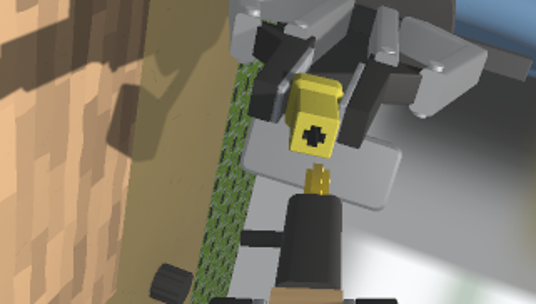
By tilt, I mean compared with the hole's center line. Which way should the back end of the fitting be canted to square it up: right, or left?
It should be canted right.
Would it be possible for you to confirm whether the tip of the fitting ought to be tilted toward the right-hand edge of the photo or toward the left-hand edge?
It ought to be tilted toward the left-hand edge.
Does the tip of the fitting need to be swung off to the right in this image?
No.
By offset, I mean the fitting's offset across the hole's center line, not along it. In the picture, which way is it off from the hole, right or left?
right
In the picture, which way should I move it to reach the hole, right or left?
left
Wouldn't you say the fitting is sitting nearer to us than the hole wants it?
Yes
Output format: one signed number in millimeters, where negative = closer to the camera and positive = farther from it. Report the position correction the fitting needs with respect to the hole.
2.4
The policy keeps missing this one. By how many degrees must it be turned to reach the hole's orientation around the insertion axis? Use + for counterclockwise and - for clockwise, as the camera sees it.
-12°
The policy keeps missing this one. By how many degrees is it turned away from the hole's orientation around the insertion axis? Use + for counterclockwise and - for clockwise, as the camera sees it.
12°
